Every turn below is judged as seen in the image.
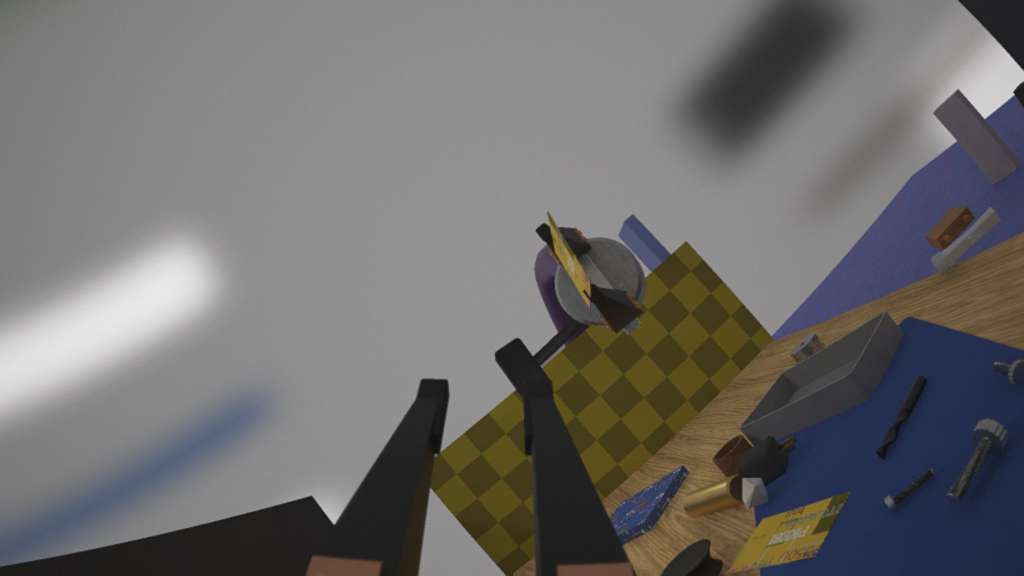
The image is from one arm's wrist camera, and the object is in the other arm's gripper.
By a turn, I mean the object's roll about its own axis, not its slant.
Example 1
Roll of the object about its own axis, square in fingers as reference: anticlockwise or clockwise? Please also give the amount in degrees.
Clockwise, 7°
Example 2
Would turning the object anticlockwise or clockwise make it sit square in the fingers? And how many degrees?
Anticlockwise, 7°
